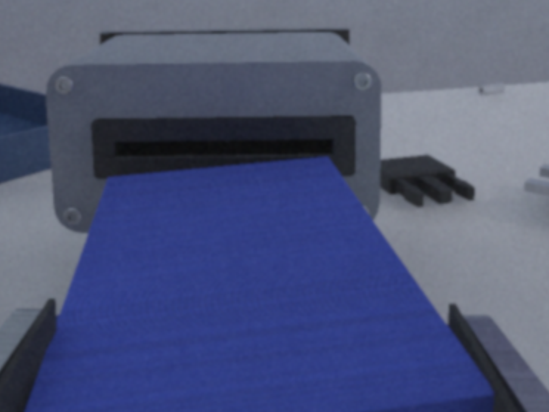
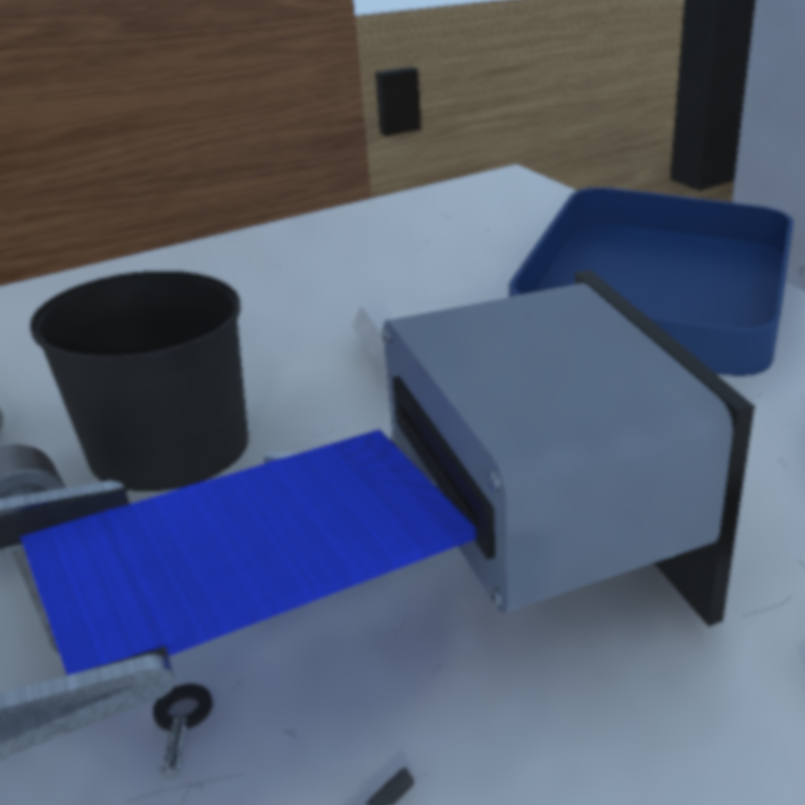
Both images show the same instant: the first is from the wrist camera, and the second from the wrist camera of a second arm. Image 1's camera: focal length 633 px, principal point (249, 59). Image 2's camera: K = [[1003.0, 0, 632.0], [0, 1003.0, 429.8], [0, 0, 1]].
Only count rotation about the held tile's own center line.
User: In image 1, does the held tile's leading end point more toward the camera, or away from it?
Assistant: away
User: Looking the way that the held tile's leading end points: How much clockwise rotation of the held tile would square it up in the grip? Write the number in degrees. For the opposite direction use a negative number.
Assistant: 4
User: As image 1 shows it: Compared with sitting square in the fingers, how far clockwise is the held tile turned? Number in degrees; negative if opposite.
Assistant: -4
